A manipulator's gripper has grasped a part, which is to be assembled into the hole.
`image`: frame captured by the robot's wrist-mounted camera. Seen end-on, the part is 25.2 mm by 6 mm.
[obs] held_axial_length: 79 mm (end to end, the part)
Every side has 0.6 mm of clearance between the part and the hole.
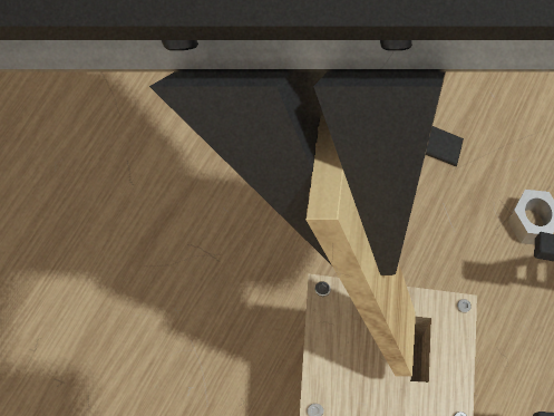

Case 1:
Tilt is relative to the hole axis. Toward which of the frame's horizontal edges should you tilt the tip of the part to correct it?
Toward the top edge

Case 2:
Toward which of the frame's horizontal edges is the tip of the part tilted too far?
Toward the bottom edge

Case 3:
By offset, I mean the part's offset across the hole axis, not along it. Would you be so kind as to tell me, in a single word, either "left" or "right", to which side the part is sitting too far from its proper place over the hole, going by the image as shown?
left

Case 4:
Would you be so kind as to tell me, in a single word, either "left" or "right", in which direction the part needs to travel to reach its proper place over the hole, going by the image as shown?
right

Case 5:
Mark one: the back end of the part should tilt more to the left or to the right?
right

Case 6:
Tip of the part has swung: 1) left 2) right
2

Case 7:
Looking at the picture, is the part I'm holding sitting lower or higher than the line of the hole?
lower
